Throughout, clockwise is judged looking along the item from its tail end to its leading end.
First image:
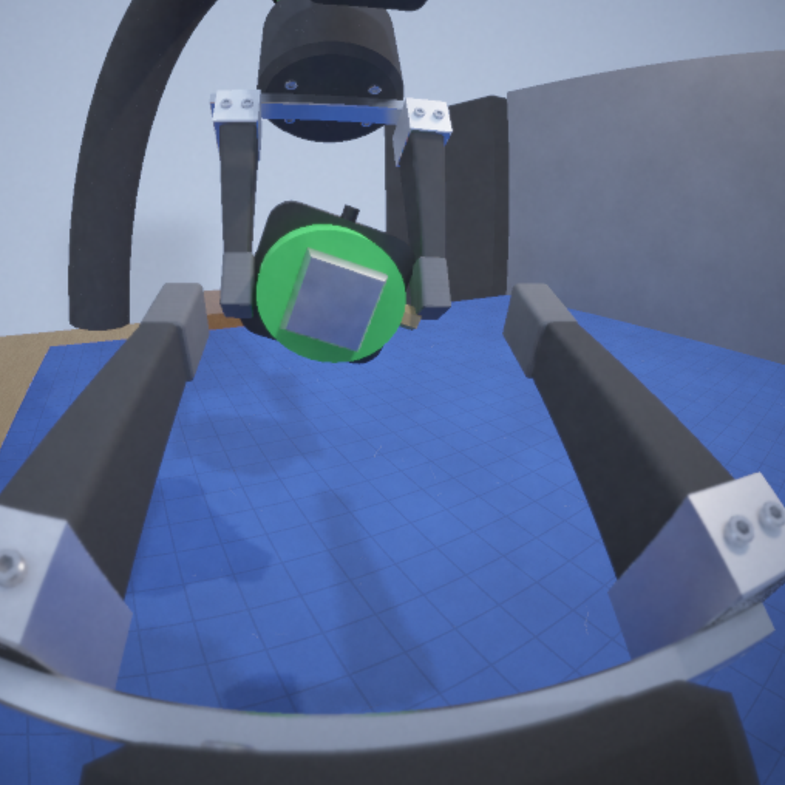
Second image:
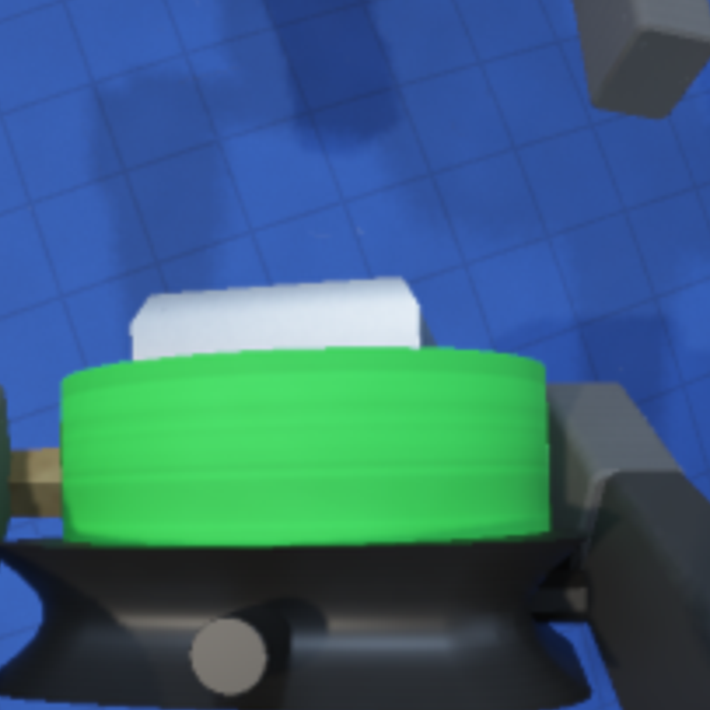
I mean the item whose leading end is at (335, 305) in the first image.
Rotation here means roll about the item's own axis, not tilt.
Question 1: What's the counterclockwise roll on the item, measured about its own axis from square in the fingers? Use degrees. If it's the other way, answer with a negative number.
18
